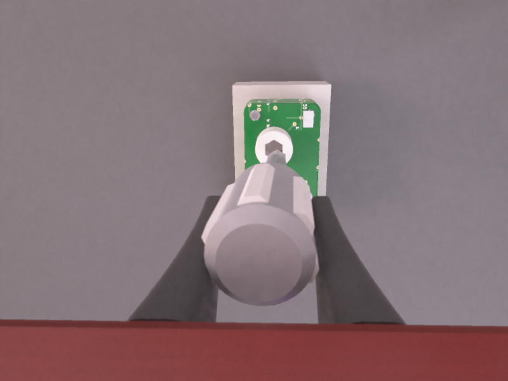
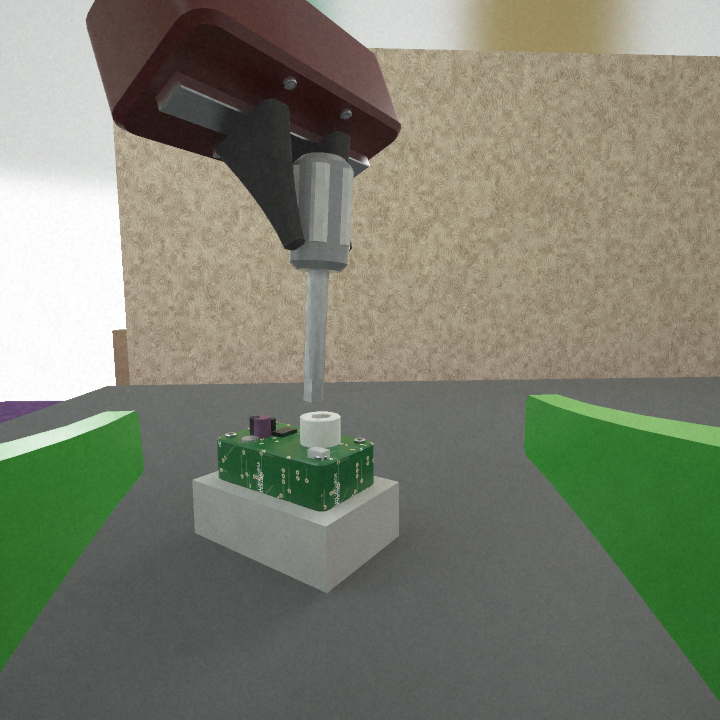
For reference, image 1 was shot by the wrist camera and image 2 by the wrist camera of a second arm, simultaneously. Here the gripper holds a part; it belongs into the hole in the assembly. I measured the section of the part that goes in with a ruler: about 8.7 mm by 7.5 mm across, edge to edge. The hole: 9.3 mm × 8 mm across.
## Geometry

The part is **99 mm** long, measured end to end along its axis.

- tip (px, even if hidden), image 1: (277, 158)
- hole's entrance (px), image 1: (274, 149)
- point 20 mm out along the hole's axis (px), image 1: (274, 161)
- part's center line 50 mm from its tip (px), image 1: (271, 193)
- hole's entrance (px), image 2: (320, 415)
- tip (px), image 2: (313, 401)
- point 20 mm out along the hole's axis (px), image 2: (319, 369)
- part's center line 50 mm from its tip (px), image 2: (318, 282)
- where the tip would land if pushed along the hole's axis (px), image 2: (313, 415)
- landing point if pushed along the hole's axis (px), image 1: (277, 155)
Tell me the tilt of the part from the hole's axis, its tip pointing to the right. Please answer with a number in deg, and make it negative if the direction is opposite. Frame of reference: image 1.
3
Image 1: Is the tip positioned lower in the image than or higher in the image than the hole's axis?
lower
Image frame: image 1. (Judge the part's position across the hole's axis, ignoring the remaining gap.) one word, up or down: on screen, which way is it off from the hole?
down
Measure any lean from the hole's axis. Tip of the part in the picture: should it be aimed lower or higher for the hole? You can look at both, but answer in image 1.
higher
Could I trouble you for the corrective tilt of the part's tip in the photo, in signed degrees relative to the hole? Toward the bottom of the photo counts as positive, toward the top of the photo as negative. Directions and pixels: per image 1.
-2°
